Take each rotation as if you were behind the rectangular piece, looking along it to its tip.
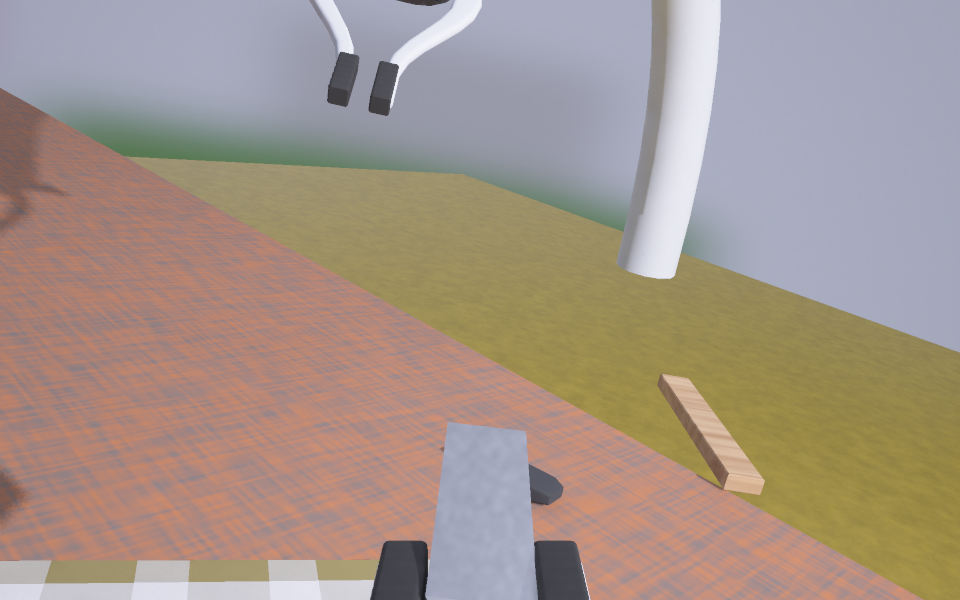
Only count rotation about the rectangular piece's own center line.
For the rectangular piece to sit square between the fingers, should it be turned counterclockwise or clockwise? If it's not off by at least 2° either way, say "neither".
Counterclockwise
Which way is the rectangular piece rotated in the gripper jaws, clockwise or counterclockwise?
Clockwise
